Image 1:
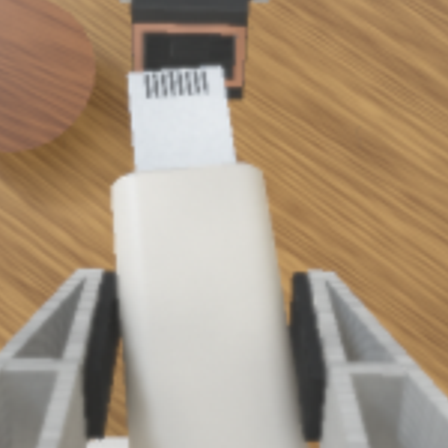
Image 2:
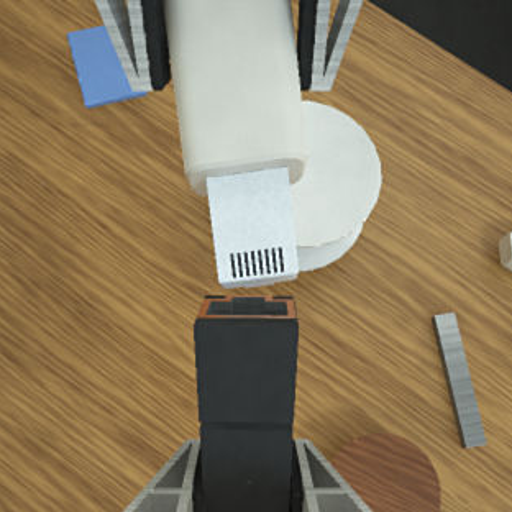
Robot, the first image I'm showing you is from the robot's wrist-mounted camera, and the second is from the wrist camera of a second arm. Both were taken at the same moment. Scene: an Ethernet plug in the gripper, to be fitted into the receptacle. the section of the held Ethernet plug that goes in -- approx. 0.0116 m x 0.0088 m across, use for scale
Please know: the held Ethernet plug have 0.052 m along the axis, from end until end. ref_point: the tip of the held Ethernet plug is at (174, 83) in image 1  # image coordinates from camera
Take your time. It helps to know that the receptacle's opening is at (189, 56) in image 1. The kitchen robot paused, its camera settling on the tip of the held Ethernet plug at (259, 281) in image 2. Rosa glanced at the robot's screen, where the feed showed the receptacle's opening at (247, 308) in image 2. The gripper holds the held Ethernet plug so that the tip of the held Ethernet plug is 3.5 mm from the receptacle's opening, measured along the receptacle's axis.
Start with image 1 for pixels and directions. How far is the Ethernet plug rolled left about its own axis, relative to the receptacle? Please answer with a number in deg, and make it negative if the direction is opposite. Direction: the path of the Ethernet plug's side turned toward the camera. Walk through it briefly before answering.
Across its tip, its midline runs from (128, 87) to (220, 79)
Matched to the receptacle, that would run from (128, 86) to (220, 80)
So it's rolled about 1° left
Answer: 1

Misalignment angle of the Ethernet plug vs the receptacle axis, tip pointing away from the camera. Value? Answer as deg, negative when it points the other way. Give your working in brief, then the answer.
Tip at (174, 83)
30 mm back along its center line: (201, 312)
If it were straight, that would be at (163, 256)
The difference has a component of 71.9 px away from the camera
At about 6.5 px/mm, that's 71.9 / 6.5 = 11.1 mm
Its tail end leans asin(11.1 / 30) = 22° that way, so its tip points towards the camera
Answer: -22

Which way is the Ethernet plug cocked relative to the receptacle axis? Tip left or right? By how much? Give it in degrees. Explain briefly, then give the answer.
Tip at (174, 83)
30 mm back along its center line: (201, 312)
If it were straight, that would be at (163, 256)
The difference has a component of 42.6 px right
At about 9.64 px/mm, that's 42.6 / 9.64 = 4.4 mm
Its tail end leans asin(4.4 / 30) = 8° that way, so its tip points left
Answer: Left, 8°

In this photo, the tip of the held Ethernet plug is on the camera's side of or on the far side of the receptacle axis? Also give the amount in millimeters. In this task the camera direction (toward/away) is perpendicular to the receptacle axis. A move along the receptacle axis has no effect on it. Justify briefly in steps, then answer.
Image 1: tip at (174, 83), receptacle at (189, 56)
Image 2: tip at (259, 281), receptacle at (247, 308)
Let g be the gap along the axis, d the offset away from image 1's camera, and s the offset to the right in image 1
s ≈ -1.6 mm
In image 1 it looks 3.5 mm out along the axis: 0.54 g + 0.84 d + 0.01 s = 3.5
In image 2 it looks 3.9 mm out along the axis: 0.95 g + 0.3 d + 0.02 s = 3.9
Solving: g = 3.5 mm, d = 1.9 mm
Answer: Far side, 1.9 mm

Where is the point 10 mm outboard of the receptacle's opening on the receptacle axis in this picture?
(186, 101)

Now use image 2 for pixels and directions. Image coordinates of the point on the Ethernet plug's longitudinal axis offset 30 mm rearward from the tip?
(234, 72)

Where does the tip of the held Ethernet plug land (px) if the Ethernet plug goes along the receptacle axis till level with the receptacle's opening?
(259, 304)

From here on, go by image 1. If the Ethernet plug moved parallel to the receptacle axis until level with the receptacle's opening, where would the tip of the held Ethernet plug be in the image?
(175, 68)

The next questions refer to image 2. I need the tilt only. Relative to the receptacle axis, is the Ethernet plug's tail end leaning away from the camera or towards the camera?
Away

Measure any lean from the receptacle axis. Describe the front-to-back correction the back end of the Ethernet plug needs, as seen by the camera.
Leaning toward the camera

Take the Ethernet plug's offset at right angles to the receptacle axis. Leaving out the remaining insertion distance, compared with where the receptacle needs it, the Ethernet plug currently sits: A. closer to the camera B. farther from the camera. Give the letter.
B

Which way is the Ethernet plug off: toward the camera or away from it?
Away from the camera, 1.9 mm.
